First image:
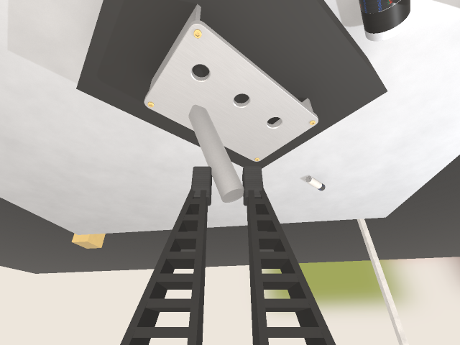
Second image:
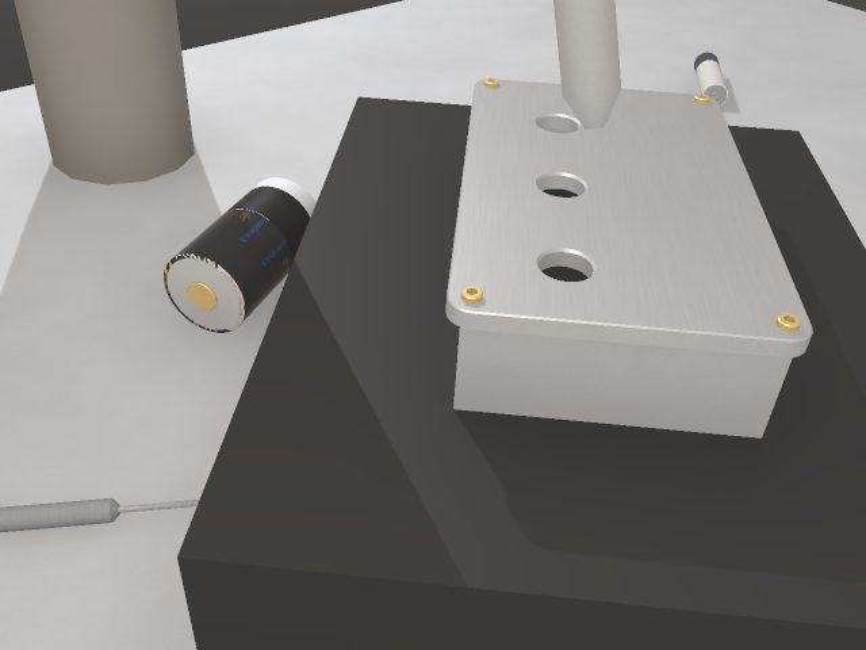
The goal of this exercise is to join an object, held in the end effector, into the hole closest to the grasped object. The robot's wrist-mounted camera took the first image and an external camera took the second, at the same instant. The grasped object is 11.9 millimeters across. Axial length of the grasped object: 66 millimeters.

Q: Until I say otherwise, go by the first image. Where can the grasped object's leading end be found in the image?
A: (194, 107)
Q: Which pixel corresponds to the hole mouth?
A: (200, 73)
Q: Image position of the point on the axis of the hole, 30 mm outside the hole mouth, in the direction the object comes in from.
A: (198, 101)
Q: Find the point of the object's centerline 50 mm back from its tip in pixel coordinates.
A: (222, 169)
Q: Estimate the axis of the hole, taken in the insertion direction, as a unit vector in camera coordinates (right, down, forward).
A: [-0.01, -0.84, 0.54]
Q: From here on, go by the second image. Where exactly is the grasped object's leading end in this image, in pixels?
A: (594, 127)
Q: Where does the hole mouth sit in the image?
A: (566, 264)
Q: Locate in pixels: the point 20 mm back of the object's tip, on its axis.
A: (586, 26)
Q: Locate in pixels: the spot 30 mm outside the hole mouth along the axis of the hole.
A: (585, 147)
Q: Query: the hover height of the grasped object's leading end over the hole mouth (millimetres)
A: 35 mm
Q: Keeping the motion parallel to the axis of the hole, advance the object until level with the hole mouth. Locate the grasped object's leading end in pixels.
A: (570, 268)
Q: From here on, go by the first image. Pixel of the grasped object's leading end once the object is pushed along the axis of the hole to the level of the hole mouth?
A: (197, 73)
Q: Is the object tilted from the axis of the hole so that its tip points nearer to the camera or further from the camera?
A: Further
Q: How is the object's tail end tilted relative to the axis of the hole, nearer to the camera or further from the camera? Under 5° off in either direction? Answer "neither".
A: neither
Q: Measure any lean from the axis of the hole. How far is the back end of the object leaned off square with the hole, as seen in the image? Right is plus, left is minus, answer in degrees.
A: 19°
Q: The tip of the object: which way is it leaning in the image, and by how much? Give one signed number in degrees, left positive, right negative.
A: 19°
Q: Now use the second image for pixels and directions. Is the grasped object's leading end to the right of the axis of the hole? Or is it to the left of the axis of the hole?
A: Right
